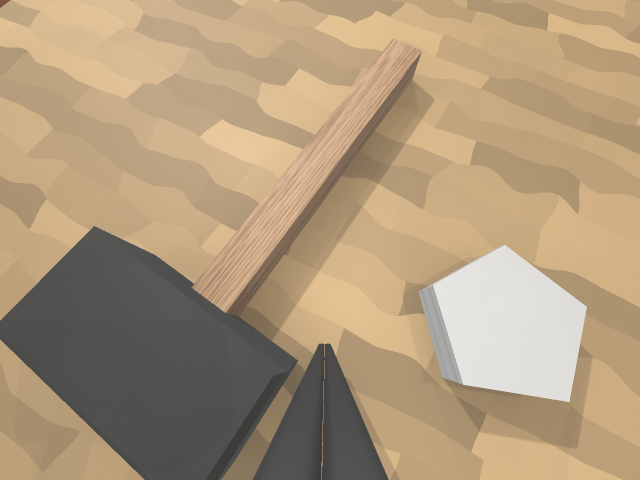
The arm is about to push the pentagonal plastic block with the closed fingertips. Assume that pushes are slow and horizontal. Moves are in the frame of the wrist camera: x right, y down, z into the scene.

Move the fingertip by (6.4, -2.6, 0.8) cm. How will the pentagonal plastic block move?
It slides, and turns clockwise by about 5° (seen from above).

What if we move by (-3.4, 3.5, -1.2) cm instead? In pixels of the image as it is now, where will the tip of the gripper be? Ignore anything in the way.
(247, 444)

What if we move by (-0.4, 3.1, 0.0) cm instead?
(315, 416)
